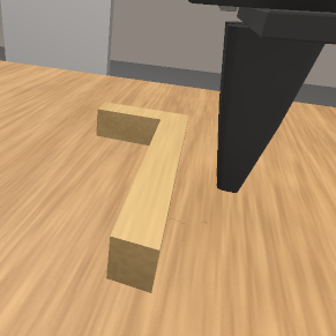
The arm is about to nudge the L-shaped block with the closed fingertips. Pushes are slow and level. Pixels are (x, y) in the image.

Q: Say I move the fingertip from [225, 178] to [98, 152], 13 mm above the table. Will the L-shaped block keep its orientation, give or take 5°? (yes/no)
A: no

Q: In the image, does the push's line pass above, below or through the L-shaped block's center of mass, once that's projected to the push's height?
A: Below it

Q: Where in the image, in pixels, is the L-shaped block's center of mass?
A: [150, 156]
